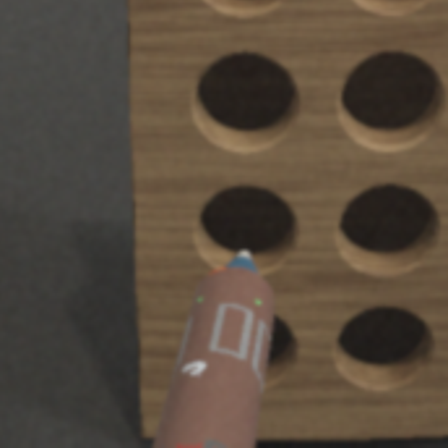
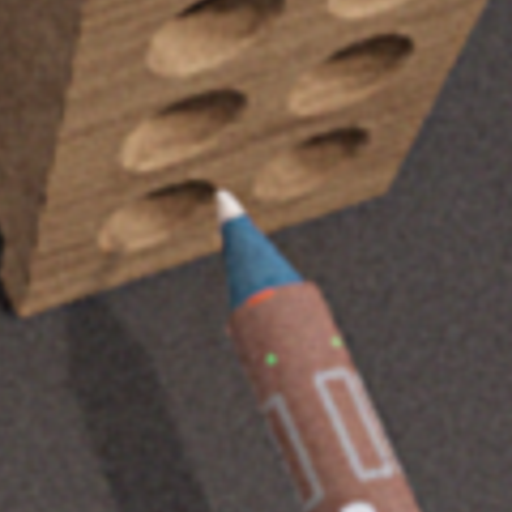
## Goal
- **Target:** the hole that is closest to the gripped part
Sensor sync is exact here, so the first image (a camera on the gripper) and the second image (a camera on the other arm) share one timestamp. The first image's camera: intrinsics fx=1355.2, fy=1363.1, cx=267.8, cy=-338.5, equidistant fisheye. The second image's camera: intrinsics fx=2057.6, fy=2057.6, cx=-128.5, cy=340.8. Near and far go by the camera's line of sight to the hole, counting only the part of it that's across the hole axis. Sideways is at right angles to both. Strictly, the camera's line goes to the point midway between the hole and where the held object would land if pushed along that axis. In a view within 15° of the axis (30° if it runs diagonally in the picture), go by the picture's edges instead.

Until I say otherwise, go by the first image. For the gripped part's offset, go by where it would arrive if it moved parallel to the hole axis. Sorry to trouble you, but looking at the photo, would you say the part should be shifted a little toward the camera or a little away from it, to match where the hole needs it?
away
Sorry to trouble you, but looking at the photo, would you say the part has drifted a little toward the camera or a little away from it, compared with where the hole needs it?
toward
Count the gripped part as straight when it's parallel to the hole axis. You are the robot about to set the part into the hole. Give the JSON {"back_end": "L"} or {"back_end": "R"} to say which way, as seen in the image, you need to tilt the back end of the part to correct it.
{"back_end": "R"}
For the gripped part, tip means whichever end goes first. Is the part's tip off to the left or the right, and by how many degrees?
The right, 3.9°
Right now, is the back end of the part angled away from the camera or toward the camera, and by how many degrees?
Toward the camera, 2.1 degrees
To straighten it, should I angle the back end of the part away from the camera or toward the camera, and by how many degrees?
Away from the camera, 2.1 degrees
